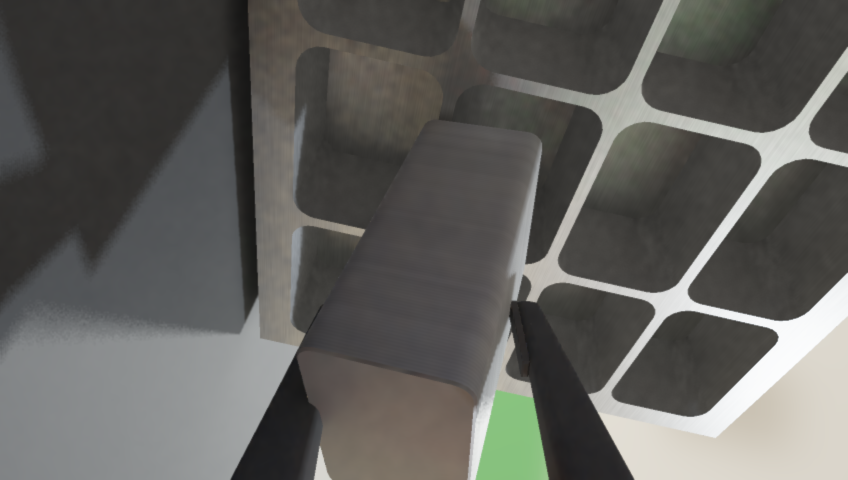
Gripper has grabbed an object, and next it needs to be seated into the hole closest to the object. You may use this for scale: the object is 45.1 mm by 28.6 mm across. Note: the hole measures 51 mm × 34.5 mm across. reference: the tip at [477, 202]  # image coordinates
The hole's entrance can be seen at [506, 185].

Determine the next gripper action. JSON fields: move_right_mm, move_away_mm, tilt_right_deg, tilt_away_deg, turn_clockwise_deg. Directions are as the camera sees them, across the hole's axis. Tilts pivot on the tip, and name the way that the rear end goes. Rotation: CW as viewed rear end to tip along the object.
{"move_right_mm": 6.9, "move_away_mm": -4.3, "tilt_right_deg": 9, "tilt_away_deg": 0, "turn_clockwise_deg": 11}
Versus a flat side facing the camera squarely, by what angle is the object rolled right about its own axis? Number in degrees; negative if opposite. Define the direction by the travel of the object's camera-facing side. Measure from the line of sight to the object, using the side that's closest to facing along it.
-13
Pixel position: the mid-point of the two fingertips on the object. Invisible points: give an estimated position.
[429, 308]
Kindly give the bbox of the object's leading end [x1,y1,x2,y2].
[424, 118, 542, 273]
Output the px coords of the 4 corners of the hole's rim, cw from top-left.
[461, 78], [611, 113], [540, 268], [422, 242]
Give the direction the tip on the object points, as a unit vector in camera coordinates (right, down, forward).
[0.28, -0.65, 0.71]
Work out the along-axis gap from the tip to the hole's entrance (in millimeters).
2.2
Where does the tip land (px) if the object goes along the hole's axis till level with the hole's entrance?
[477, 196]
